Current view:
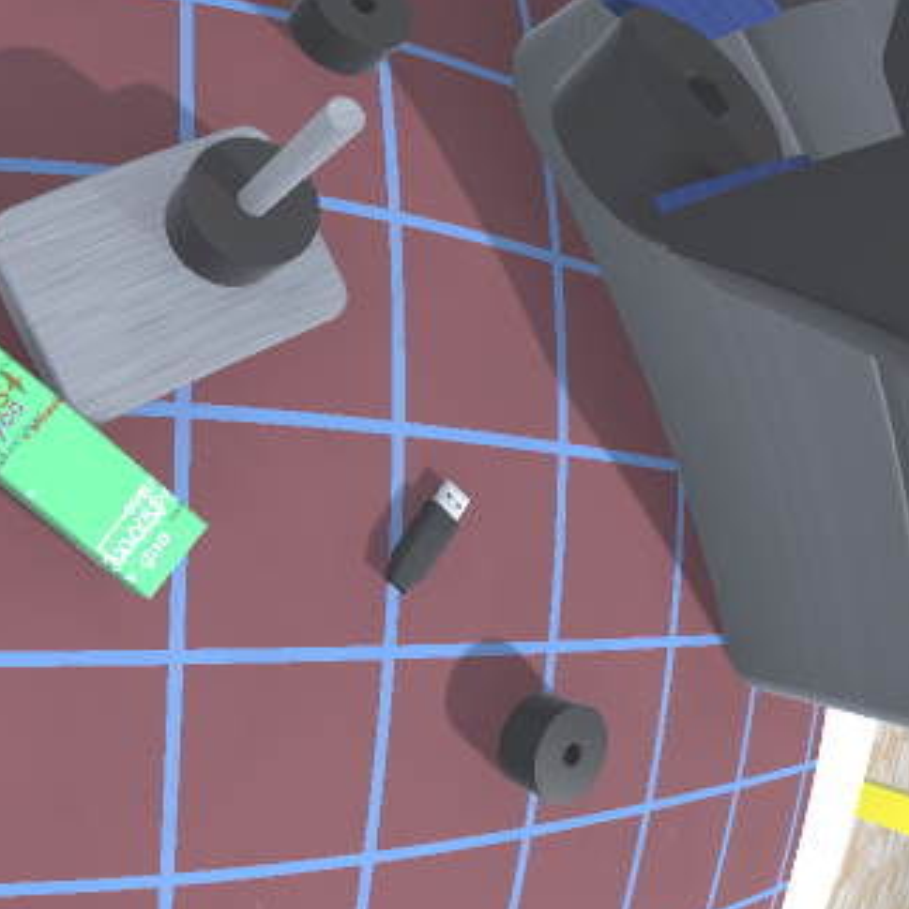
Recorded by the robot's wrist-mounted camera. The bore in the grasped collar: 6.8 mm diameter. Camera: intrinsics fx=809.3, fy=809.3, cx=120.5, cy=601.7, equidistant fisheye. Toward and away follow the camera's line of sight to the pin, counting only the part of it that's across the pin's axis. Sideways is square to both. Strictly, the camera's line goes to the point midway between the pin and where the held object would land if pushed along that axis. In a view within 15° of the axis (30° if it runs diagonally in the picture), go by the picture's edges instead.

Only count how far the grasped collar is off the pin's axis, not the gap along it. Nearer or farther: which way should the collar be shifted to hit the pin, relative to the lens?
Nearer
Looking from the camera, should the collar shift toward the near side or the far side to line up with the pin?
Near side
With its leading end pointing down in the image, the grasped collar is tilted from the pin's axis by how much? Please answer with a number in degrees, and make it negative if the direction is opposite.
12
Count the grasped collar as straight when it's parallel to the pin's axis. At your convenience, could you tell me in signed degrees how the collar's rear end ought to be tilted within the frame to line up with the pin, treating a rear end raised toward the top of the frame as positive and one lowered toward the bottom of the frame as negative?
-12°
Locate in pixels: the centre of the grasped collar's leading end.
(632, 157)
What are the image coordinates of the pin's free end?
(346, 114)
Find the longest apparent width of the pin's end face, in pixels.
42 px
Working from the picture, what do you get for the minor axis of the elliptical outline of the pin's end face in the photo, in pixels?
31 px
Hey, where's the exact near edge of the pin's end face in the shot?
(332, 122)
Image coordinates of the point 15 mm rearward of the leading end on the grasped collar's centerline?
(704, 97)
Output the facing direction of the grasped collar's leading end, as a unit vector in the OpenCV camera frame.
[-0.13, 0.09, 0.99]
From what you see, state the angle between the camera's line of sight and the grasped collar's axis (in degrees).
57°
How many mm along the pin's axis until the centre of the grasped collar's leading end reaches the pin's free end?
28.6 mm
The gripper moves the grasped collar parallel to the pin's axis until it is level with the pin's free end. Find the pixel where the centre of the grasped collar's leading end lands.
(504, 215)
